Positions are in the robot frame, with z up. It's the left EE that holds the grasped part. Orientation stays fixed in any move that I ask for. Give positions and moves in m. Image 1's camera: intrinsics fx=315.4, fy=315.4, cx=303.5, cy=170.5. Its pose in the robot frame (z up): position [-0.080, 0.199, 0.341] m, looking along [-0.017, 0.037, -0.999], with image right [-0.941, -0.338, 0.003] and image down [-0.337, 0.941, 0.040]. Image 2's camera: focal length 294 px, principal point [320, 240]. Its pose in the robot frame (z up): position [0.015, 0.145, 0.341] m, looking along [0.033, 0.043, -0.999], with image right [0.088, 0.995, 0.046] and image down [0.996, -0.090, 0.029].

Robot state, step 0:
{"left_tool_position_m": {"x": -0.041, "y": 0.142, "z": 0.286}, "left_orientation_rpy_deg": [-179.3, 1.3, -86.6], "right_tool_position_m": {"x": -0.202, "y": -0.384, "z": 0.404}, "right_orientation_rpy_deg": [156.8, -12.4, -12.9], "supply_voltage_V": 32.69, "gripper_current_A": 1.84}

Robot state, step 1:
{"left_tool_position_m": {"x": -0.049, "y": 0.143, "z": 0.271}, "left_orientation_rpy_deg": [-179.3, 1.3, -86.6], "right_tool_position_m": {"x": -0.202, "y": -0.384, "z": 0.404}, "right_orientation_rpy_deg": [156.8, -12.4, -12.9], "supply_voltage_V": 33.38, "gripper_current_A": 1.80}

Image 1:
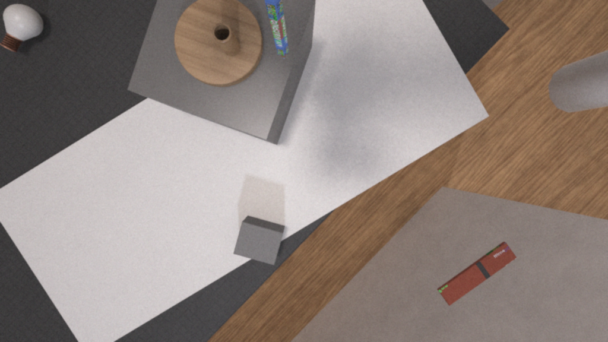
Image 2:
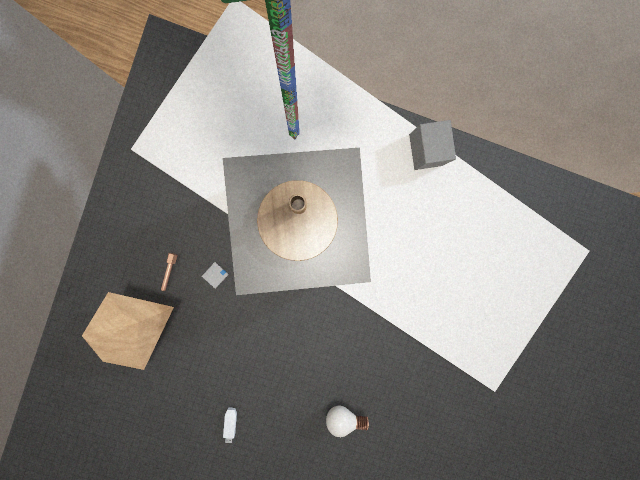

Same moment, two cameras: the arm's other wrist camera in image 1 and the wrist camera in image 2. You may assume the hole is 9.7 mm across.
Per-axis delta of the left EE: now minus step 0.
{"x": -0.008, "y": 0.001, "z": -0.015}
